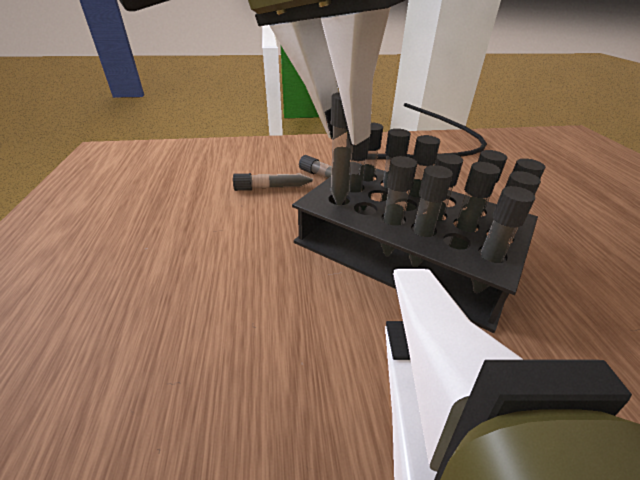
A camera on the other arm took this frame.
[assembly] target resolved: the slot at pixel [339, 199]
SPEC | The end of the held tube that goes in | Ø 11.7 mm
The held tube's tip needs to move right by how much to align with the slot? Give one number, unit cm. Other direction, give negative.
0.01

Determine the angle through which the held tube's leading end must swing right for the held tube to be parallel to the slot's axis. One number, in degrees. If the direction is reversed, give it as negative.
0.0

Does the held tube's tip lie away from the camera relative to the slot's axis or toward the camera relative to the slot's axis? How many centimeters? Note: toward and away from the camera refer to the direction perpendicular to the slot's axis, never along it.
toward, 0.74 cm
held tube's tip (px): [339, 204]
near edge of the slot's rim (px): [339, 205]
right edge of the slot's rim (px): [350, 199]
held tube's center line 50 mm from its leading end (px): [343, 129]
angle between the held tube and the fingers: 15.5 degrees

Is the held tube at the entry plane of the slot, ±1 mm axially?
yes
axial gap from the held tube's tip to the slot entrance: 0.01 cm
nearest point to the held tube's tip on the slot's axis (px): [339, 198]
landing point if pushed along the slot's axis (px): [339, 205]
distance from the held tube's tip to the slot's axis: 0.74 cm
